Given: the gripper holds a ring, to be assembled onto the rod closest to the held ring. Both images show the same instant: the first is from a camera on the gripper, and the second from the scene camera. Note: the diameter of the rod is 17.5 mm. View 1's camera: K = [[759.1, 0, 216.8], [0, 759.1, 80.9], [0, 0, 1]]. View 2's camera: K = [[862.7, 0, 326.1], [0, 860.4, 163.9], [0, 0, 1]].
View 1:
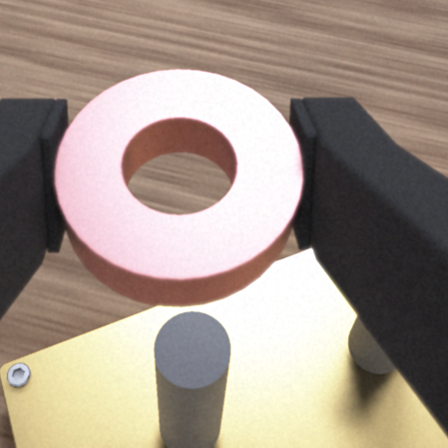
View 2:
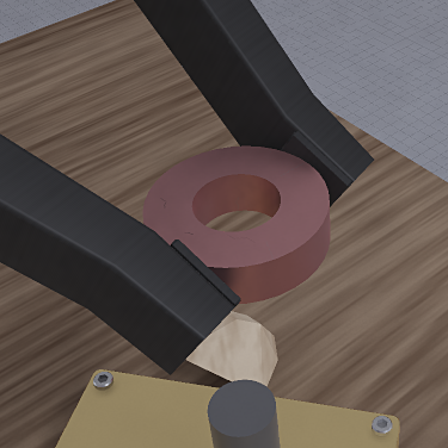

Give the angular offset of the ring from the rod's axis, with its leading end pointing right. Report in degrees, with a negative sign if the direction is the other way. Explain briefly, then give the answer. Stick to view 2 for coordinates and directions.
Leading end at x=240, y=238
10 mm back along its center line: x=236, y=203
If it were straight, that would be at x=236, y=203
The difference has a component of 0.0 px left
At about 4.86 px/mm, that's 0.0 / 4.86 = 0.0 mm
Its rear end leans asin(0.0 / 10) = 0° that way
Answer: 0
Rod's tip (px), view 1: x=192, y=348
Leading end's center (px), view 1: x=179, y=198
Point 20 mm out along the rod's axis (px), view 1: x=193, y=312
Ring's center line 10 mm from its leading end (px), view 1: x=179, y=165
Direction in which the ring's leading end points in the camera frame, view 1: [-0.04, 0.64, 0.77]
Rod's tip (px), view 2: x=241, y=407
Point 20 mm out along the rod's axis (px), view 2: x=234, y=356
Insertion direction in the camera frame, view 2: [0.02, 0.79, 0.62]
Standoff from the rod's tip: 58.6 mm
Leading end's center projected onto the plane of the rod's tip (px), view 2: x=260, y=406
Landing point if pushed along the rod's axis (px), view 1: x=180, y=332
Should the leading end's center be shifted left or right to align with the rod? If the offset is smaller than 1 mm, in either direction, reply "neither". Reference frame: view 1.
Right
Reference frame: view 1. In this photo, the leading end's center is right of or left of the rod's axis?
Left
